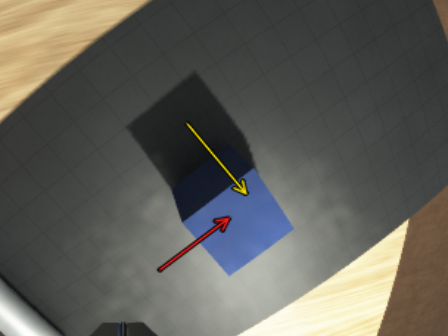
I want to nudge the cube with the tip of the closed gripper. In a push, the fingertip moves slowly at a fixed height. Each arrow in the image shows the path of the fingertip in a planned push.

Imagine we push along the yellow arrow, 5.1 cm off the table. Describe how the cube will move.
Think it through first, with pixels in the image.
The push goes from (187, 123) to (245, 193).
In the image, it goes mostly down.
The center of mass is at (230, 207). Projected to the push's height, it's at (237, 220).
The push's line passes right of the center of mass.
Pushing down, right of the center of mass, turns it clockwise.
Answer: It slides, and turns clockwise by about 25° (seen from above).
